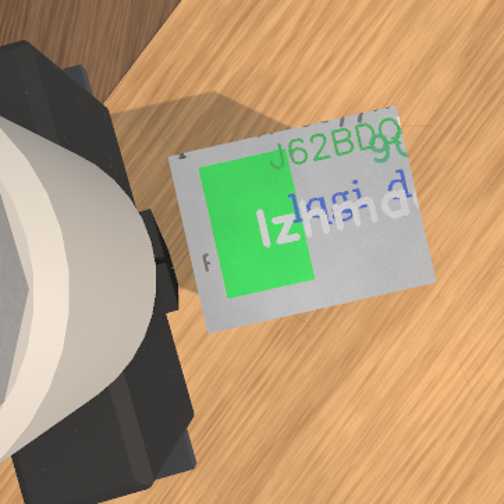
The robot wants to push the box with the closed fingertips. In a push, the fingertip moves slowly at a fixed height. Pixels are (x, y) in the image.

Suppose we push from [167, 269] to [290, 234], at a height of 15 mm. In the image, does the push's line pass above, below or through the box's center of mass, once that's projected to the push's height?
Through it

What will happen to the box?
It slides along with almost no turn.
